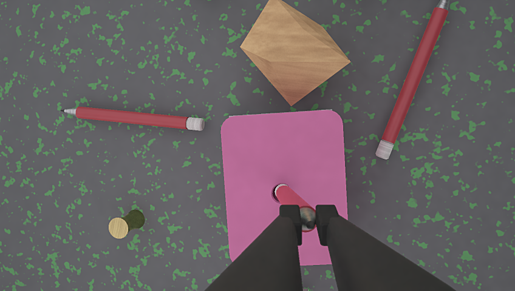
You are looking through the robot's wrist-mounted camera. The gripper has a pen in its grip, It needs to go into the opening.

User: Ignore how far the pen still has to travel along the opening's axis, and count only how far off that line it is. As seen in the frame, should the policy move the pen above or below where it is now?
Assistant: Below

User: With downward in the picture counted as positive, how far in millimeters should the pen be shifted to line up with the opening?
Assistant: +1.7 mm

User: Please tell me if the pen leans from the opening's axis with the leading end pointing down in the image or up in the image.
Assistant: down

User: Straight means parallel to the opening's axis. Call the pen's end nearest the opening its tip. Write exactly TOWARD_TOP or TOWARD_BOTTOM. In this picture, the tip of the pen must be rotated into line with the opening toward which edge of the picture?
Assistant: TOWARD_TOP

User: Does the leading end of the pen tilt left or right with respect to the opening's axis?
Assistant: left

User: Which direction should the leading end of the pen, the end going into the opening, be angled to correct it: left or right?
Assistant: right
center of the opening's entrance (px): (281, 193)
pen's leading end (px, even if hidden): (282, 191)
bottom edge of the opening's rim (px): (281, 202)
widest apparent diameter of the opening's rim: 18 px
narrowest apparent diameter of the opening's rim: 18 px
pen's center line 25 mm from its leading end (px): (286, 196)
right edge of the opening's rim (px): (290, 193)
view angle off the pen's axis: 7 deg
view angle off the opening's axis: 11 deg

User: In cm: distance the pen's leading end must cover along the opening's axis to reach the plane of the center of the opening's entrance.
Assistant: Can't tell exactly when looking along the axis: roughly 0.00 to 1.30 cm. A look from the side would help.
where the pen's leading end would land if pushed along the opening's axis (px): (282, 190)
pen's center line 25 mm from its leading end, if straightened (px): (283, 200)
